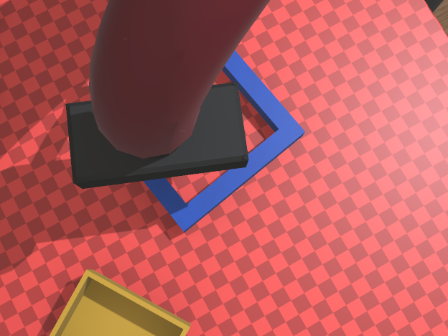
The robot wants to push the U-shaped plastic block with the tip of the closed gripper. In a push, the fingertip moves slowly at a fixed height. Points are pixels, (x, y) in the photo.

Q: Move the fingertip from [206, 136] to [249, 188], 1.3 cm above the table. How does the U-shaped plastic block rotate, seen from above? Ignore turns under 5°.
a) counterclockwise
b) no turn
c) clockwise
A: b

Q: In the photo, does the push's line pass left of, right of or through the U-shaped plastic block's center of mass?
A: Through it

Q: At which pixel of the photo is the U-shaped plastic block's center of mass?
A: [218, 150]

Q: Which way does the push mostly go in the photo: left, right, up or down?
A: down
